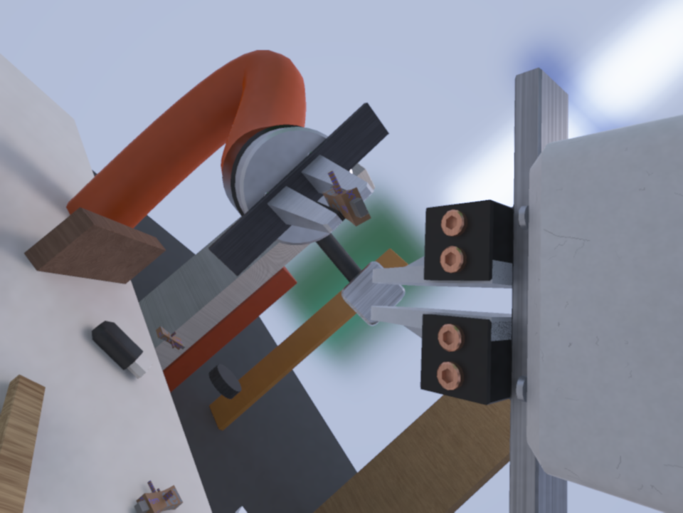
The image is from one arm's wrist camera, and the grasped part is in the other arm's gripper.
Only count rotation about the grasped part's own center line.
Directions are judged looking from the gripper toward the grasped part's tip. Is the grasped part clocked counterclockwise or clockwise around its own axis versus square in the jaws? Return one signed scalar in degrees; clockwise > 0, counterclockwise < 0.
-15
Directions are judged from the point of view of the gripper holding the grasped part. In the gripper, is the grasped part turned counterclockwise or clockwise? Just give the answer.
counterclockwise
